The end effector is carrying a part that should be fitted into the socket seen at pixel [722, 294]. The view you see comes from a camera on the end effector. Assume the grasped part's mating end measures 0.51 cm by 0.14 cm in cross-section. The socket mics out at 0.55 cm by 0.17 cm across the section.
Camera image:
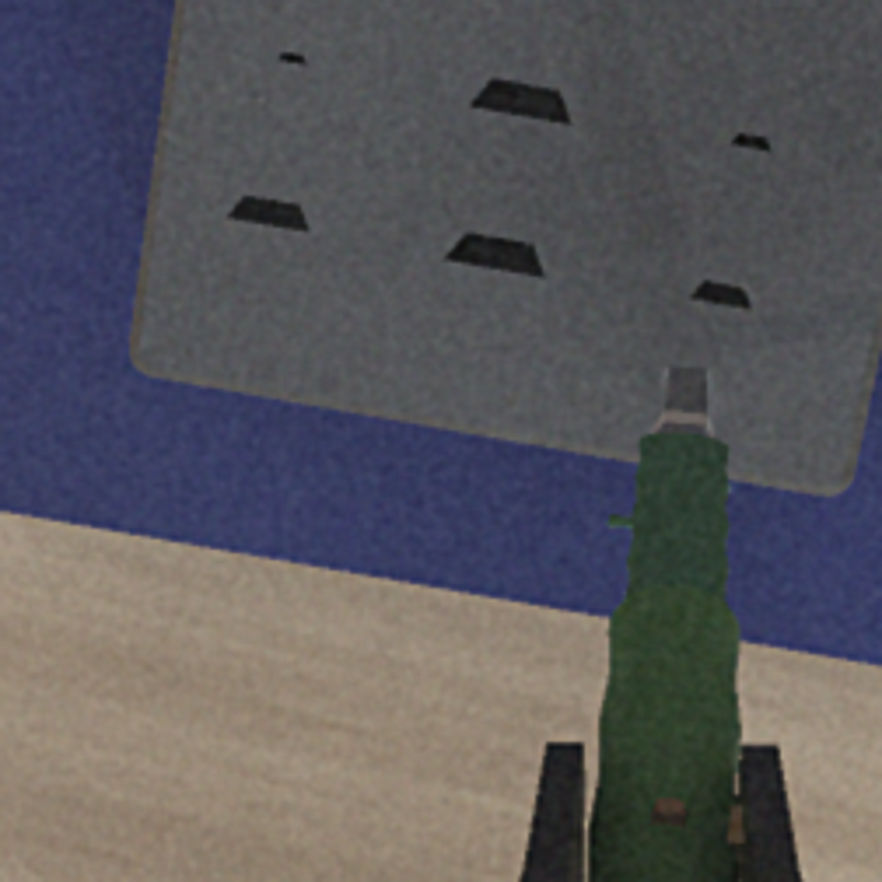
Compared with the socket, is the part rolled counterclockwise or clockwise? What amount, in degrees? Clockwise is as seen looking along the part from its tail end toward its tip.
counterclockwise, 5°

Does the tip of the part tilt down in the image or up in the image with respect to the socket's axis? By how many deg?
up, 13°

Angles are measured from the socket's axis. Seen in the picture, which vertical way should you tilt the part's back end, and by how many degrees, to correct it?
Up, 13°

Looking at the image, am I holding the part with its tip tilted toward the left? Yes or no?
No

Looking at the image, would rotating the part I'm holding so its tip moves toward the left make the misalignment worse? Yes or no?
No

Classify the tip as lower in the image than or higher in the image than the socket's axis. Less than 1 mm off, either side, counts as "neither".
lower

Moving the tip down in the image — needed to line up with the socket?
no
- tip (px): x=687, y=374
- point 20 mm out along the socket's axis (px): x=730, y=350
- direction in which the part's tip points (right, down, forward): [0.04, -0.38, 0.92]
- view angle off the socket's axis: 13°
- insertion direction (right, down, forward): [0.01, -0.17, 0.99]

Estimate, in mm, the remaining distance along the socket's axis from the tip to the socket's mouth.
Hard to tell from nearly end-on: about 0 to 10 mm. A side view would settle it.
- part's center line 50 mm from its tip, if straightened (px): x=696, y=598
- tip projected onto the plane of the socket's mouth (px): x=686, y=359
